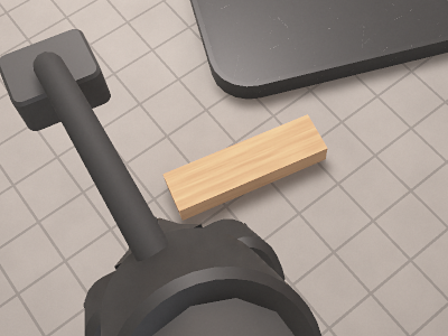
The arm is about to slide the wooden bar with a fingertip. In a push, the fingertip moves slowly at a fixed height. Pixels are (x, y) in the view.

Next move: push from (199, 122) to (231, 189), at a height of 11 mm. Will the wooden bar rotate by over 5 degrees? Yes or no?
Yes
